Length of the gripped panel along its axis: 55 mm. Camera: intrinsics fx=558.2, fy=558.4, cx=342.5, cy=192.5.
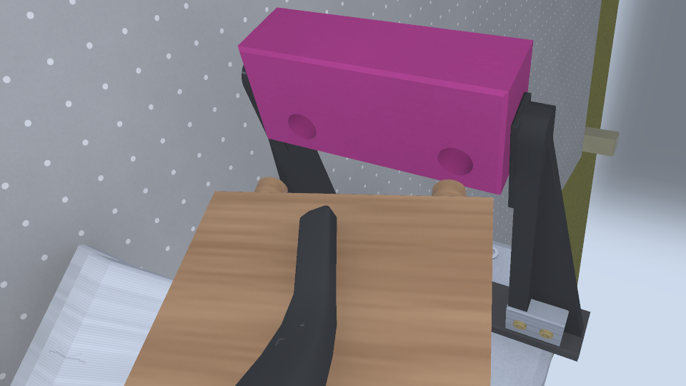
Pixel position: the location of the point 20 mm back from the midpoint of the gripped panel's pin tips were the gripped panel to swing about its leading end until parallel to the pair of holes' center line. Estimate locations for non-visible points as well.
(309, 262)
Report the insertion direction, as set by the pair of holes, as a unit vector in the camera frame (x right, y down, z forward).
[0.45, -0.69, 0.56]
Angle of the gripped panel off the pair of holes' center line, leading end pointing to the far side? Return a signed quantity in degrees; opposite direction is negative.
9
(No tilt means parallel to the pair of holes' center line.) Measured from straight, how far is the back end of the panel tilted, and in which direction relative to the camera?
9°, toward the camera
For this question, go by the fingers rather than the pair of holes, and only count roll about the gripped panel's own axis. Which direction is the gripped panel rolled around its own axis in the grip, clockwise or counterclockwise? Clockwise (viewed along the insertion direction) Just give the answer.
clockwise
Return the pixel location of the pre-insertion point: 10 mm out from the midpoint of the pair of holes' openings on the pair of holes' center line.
(353, 174)
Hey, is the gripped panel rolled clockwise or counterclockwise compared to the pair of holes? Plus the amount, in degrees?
counterclockwise, 1 deg
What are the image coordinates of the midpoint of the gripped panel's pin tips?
(357, 187)
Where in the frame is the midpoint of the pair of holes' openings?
(373, 143)
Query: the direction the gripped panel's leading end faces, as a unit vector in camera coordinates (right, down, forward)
[0.19, -0.73, 0.66]
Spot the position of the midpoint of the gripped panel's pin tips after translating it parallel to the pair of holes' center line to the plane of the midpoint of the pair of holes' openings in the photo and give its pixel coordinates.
(383, 147)
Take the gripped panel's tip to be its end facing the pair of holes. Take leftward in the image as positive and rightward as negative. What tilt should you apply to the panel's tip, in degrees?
-14°
